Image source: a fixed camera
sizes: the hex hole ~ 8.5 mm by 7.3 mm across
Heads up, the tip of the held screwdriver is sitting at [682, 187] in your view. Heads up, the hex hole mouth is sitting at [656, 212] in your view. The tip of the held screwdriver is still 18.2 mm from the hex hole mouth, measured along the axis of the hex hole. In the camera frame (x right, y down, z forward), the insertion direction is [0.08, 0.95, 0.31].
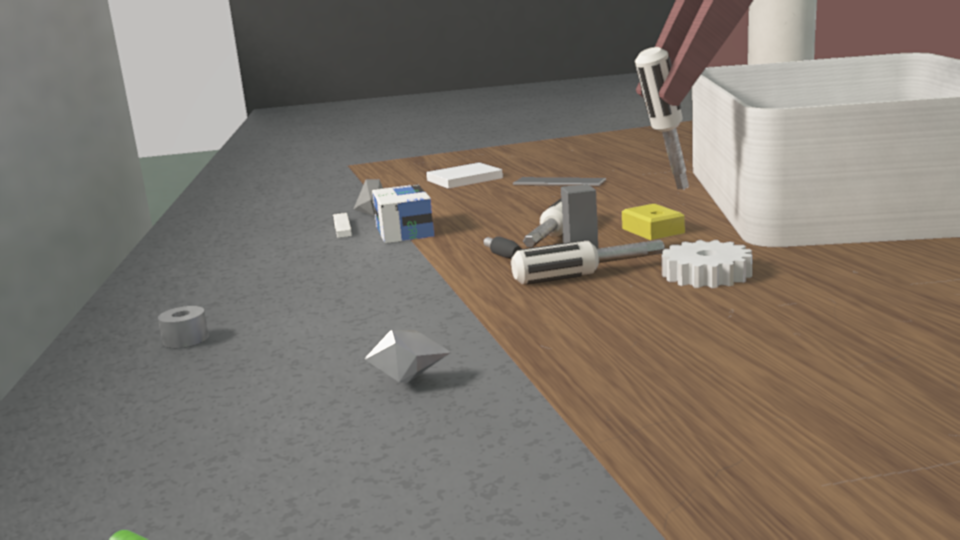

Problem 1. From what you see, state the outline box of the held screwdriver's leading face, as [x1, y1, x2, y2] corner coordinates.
[677, 184, 688, 189]

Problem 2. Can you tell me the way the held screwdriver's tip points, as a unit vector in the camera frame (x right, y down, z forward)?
[0.31, 0.84, 0.44]

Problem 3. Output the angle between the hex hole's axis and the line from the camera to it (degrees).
75.2°

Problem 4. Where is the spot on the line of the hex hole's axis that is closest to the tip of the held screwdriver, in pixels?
[656, 183]

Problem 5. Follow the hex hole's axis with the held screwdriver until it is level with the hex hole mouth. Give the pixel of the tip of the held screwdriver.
[683, 217]

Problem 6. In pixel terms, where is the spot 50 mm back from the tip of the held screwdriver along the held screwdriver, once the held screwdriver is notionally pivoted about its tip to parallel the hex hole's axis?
[681, 99]

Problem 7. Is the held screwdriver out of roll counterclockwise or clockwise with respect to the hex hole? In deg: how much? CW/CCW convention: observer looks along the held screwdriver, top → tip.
Hard to tell from this view: somewhere between 28.0° clockwise and 6.0° counterclockwise. I'd look again from closer, or from another side.

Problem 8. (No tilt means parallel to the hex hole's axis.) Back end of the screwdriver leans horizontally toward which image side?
Left

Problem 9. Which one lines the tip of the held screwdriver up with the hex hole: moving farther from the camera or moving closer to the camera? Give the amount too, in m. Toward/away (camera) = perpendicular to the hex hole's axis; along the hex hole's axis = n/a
Can't tell exactly from this view: probably between 0.0050 m farther and 0.0150 m farther. A closer look or another angle would help.

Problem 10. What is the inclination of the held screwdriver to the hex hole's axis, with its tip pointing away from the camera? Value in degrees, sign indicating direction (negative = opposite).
12.3

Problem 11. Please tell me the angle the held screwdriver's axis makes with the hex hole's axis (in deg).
16.8°
